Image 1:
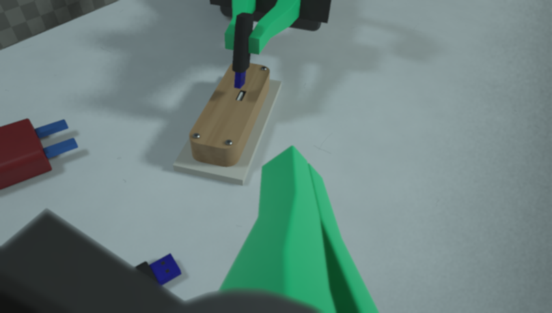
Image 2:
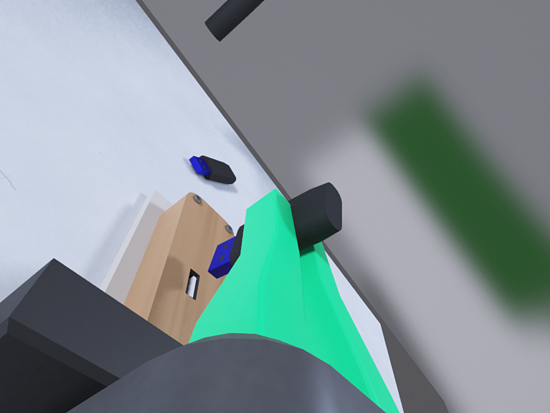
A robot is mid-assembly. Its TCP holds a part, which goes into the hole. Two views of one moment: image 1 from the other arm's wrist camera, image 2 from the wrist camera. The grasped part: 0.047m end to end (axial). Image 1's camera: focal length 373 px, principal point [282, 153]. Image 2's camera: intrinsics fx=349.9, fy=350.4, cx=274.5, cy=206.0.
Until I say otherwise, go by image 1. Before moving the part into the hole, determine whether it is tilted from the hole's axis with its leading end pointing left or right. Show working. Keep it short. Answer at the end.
Leading end at [239, 85]
30 mm back along its center line: [242, 42]
If it were straight, that would be at [238, 46]
The difference has a component of 4.5 px right
At about 1.57 px/mm, that's 4.5 / 1.57 = 2.9 mm
Its back end leans asin(2.9 / 30) = 6° that way, so its leading end points left
Final answer: Left

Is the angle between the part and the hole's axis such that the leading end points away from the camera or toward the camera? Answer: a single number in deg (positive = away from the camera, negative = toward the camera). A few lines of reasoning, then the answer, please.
If it were straight, the part would be seen about 55° from end-on
It's seen about 70° from end-on
Its back end leans 70 - 55 = 15° away from the camera, so its leading end points toward the camera
Final answer: -15

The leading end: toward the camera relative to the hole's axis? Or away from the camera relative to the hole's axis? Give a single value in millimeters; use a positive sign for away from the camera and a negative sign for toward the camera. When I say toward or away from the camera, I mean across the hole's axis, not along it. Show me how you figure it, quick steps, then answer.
Image 1: leading end at [239, 85], hole at [241, 95]
Image 2: leading end at [216, 261], hole at [193, 283]
Let g be the gap along the axis, d the offset away from image 1's camera, and s the offset to the right in image 1
s ≈ -1.0 mm
In image 1 it looks 6.6 mm out along the axis: 0.8 g + 0.6 d = 6.6
In image 2 it looks 10.4 mm out along the axis: 0.84 g - 0.37 d - 0.4 s = 10.4
Solving: g = 10.6 mm, d = -3.1 mm
Final answer: -3.1
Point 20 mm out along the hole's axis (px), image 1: [240, 71]
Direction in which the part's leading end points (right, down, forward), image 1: [-0.13, 0.86, 0.50]
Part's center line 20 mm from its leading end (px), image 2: [260, 240]
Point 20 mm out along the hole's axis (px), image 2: [237, 253]
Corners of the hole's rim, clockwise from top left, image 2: [190, 268], [200, 275], [195, 300], [185, 292]
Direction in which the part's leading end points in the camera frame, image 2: [-0.77, 0.41, 0.49]
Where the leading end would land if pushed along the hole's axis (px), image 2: [194, 277]
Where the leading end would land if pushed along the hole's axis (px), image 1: [239, 98]

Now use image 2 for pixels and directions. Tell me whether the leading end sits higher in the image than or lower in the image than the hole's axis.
Higher

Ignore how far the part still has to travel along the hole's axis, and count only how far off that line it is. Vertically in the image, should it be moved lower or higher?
Lower
